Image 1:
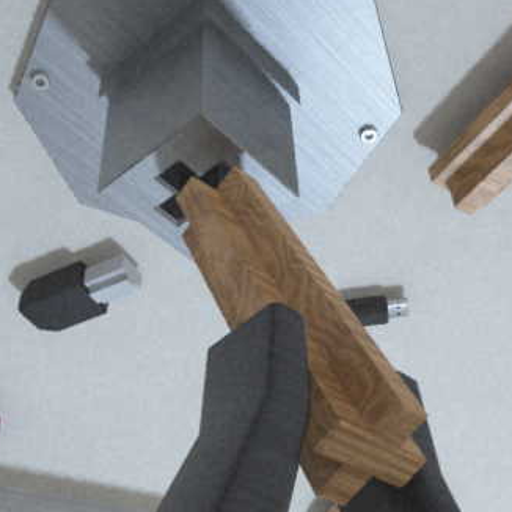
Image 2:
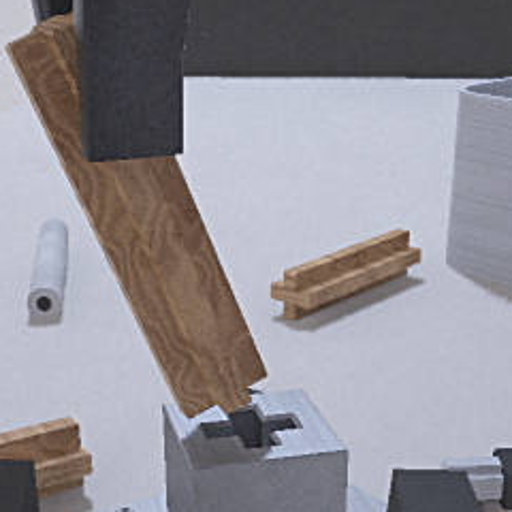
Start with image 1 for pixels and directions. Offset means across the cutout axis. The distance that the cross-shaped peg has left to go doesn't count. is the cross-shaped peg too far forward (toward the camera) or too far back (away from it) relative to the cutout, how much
too far forward, 4.3 mm
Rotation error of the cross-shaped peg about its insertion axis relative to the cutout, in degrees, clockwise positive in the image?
-7
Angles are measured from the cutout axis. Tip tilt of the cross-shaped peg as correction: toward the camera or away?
As correction, the tip should be tilted 14° toward the camera.
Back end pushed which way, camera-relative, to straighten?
Away from the camera.
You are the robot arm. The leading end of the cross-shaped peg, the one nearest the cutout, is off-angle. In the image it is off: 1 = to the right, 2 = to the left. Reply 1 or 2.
2
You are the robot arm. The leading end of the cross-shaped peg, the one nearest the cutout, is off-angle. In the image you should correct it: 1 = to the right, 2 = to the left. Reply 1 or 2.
1
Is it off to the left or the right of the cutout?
right
